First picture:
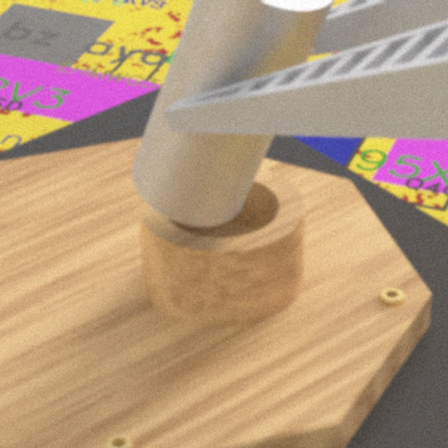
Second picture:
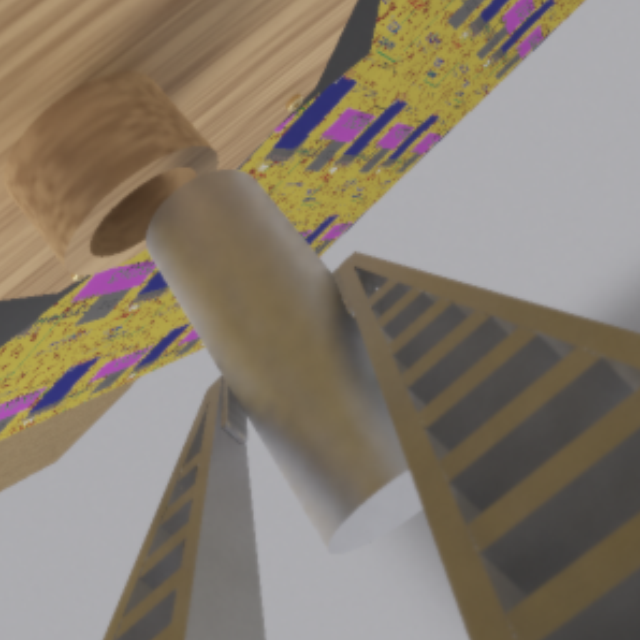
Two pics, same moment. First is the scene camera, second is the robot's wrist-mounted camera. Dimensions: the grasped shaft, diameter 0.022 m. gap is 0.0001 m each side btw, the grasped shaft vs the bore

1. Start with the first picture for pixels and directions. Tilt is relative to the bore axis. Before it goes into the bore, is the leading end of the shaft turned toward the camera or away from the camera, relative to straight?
away

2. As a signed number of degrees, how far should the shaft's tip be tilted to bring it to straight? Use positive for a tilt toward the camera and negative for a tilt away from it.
+13°

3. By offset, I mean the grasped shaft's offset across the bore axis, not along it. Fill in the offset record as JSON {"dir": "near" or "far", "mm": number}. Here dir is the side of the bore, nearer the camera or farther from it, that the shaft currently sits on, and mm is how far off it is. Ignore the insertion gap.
{"dir": "near", "mm": 3.7}

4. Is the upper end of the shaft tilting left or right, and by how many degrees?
Right, 18 degrees

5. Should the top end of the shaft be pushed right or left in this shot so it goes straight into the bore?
Left.

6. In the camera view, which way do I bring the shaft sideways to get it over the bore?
To the right
